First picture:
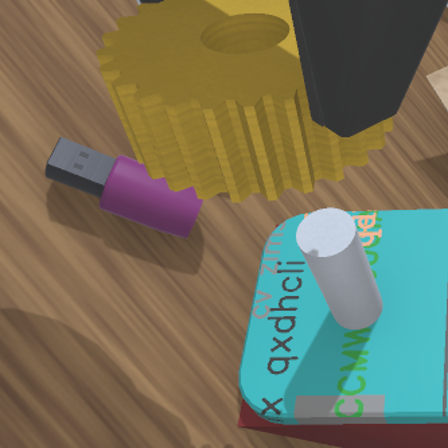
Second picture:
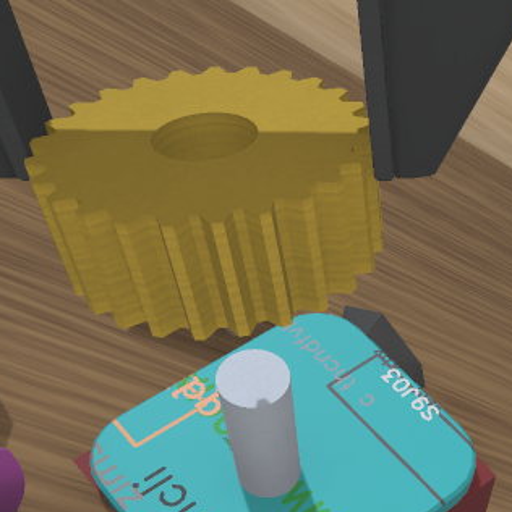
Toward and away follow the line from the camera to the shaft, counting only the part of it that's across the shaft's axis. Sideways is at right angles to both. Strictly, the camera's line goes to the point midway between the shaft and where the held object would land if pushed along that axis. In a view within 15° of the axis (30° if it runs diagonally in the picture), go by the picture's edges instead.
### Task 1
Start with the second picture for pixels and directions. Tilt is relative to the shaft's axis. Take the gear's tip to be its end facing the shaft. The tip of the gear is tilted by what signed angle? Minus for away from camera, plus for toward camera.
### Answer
+13.3°
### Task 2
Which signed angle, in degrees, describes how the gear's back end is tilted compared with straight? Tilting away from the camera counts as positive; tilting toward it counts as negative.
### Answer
+13.3°
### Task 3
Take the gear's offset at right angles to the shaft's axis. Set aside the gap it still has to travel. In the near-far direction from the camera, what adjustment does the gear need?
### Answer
Move it farther from the camera.
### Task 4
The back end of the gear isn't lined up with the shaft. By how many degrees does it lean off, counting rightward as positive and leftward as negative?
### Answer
-3.0°
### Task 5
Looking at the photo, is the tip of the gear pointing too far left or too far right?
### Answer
It's pointing too far right.
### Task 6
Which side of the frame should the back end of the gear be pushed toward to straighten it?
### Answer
Right
